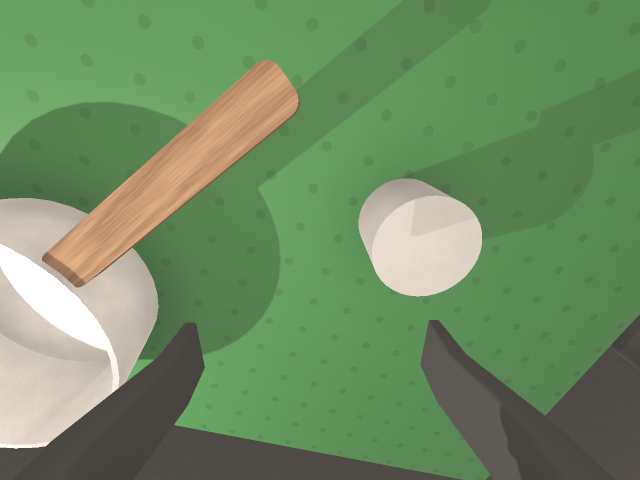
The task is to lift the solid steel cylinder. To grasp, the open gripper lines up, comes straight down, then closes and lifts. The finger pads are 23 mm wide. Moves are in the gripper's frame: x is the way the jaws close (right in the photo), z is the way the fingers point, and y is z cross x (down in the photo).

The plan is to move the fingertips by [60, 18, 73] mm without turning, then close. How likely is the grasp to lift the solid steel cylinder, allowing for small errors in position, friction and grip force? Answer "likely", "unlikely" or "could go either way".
unlikely

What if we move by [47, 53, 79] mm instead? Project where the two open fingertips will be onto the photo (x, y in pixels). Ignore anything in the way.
[319, 322] and [437, 321]

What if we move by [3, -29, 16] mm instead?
[212, 259] and [427, 258]
